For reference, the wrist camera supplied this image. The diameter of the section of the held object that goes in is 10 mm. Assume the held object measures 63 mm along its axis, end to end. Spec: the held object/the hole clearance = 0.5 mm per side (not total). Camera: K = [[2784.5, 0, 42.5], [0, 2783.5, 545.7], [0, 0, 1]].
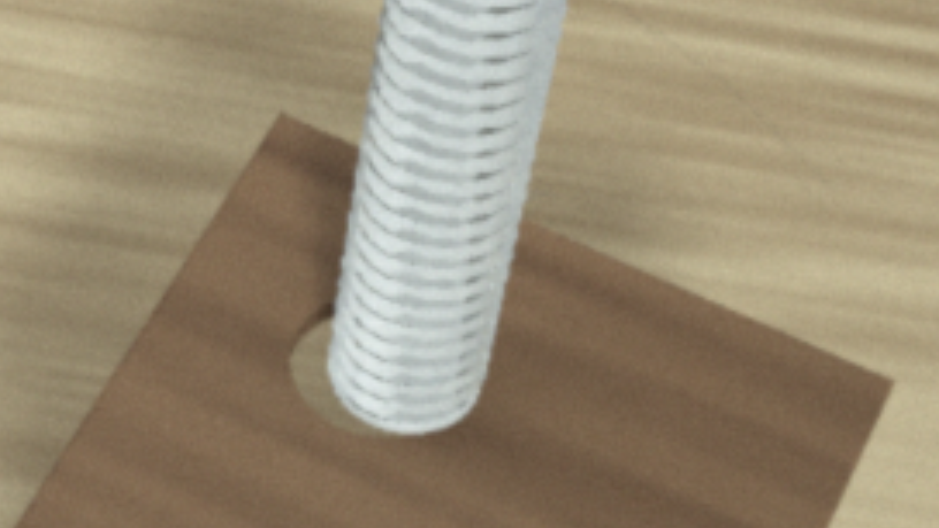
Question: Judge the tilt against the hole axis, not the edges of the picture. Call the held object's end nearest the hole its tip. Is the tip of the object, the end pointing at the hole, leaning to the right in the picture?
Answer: Yes
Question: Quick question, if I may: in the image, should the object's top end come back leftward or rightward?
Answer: It should come back 3° rightward.
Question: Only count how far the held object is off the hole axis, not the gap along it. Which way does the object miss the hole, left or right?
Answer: right
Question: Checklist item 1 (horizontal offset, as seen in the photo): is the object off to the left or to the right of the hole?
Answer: Right
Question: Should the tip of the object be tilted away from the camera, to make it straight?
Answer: Yes
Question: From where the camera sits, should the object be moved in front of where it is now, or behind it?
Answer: behind
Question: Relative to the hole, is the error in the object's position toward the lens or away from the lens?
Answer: Toward the lens
